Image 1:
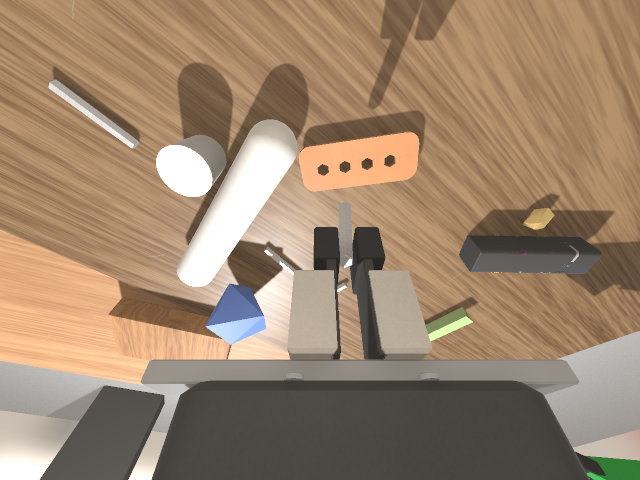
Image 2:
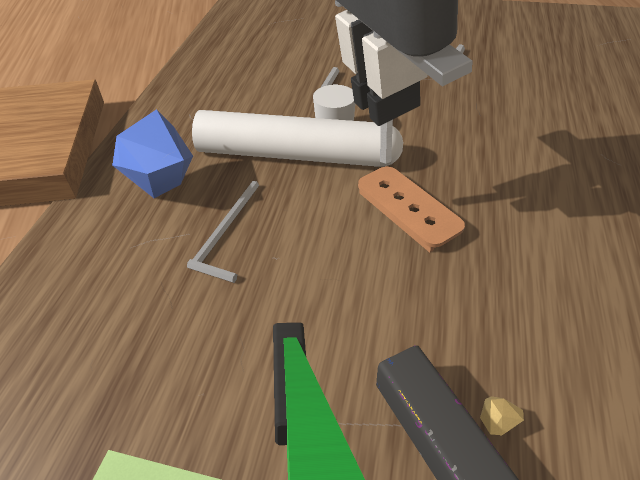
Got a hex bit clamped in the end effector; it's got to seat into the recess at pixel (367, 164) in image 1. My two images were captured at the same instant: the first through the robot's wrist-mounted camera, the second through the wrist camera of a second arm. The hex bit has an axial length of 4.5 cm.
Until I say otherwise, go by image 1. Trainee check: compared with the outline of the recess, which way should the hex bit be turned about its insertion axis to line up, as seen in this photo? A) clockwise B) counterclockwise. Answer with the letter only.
B
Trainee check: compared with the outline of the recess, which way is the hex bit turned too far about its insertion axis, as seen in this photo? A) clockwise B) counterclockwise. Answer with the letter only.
A
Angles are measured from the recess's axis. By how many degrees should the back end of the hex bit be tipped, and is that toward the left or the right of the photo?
3°, toward the right.
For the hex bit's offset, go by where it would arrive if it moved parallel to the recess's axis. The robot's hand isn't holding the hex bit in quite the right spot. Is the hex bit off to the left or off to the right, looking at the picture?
It's off to the left.
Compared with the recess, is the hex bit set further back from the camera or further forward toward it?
Further back
